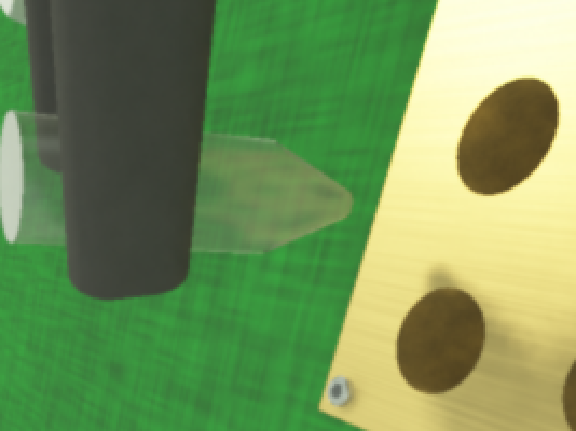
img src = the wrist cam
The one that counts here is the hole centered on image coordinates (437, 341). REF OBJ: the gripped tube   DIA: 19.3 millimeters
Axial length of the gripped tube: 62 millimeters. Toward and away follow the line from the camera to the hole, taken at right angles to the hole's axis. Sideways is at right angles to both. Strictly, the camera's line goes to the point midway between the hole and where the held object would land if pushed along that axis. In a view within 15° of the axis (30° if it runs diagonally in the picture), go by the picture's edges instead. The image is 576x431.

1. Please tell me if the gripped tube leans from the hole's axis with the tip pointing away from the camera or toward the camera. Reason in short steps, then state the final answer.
If it were straight, the gripped tube would be seen about 49° from end-on
It's seen about 56° from end-on
Its tail end leans 56 - 49 = 7° away from the camera, so its tip points toward the camera
So: Toward
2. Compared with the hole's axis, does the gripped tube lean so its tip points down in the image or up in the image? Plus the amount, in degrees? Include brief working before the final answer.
Tip at (344, 204)
50 mm back along its center line: (85, 184)
If it were straight, that would be at (107, 122)
The difference has a component of 64.1 px down in the image
At about 6.78 px/mm, that's 64.1 / 6.78 = 9.5 mm
Its tail end leans asin(9.5 / 50) = 11° that way, so its tip points up in the image
So: Up, 11°
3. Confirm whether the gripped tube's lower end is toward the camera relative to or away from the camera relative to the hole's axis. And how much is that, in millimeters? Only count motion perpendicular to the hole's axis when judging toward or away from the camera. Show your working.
Tip at (344, 204), hole at (437, 341)
Gap along the axis ≈ 15.4 mm
Pushed straight in, it lands at (400, 223)
Its miss has a component of 76.1 px away from the camera
Scale that way ≈ 3.96 px/mm
Offset = 76.1 / 3.96 = 19.2 mm
So: Away, 19.2 mm
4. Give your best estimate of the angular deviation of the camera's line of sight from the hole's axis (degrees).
40°
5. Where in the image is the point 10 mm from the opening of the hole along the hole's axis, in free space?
(401, 332)
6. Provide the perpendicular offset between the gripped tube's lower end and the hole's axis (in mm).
26.8 mm
